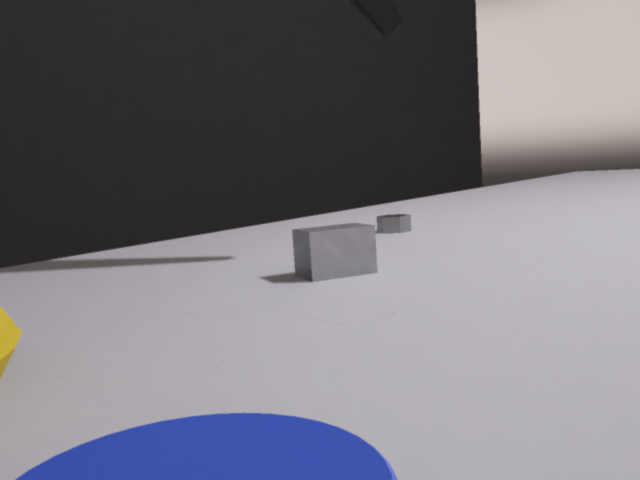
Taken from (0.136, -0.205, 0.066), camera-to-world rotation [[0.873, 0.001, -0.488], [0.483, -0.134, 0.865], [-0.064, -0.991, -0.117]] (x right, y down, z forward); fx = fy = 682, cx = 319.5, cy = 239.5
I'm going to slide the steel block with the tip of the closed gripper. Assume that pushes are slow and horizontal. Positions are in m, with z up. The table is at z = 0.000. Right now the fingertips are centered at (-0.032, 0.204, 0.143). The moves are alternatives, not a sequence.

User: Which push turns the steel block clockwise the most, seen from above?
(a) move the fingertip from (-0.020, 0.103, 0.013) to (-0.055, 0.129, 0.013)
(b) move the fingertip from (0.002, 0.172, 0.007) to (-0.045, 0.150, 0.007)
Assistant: (a)
